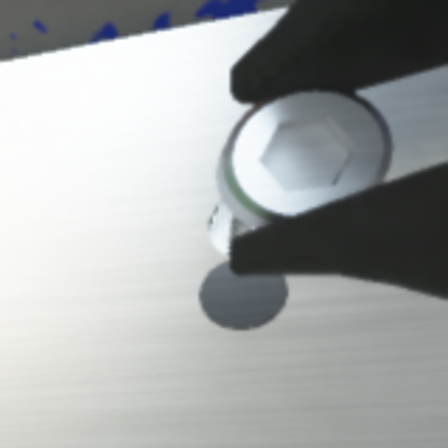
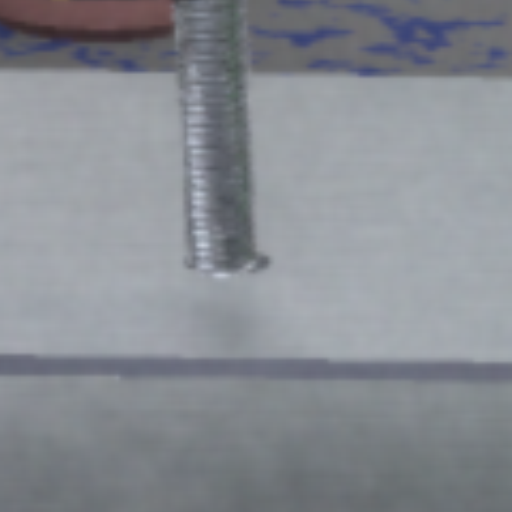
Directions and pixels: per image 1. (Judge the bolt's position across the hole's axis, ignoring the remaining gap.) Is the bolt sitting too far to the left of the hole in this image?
Yes
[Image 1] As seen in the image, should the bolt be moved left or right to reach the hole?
Right
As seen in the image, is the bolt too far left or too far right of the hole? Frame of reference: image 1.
Too far left
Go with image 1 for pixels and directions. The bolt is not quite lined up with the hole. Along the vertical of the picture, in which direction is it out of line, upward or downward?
Upward
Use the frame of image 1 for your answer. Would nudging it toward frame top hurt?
Yes
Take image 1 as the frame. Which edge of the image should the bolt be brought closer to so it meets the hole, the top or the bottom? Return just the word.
bottom
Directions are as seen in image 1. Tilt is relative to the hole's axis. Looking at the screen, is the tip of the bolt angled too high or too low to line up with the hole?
Too low
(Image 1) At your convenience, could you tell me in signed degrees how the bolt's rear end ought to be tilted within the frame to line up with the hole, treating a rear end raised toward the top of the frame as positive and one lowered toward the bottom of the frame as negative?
-16.0°
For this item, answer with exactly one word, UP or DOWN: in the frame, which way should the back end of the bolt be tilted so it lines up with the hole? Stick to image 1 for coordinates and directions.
DOWN
